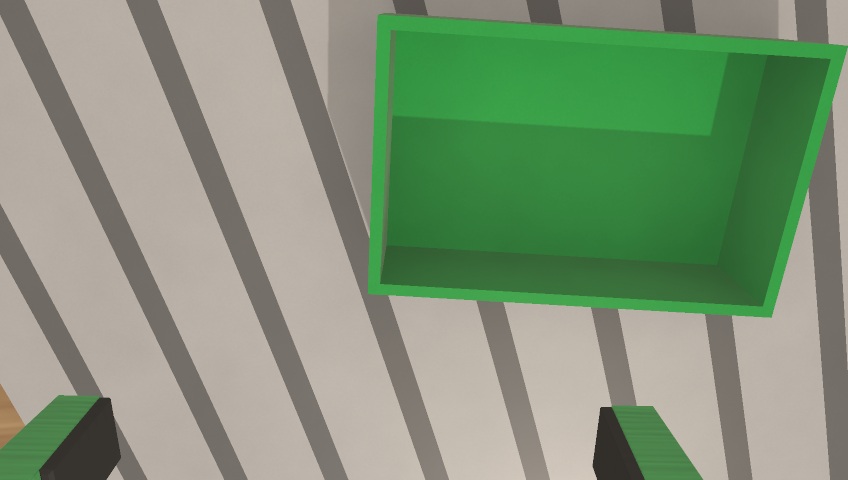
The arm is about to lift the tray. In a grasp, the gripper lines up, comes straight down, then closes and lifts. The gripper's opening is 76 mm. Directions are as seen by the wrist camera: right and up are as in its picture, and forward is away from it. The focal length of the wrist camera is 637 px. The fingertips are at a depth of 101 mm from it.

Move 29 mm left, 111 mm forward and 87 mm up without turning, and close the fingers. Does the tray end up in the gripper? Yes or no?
Yes

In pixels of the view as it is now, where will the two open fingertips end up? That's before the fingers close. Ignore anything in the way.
(190, 67) and (419, 71)

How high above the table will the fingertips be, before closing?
17 mm
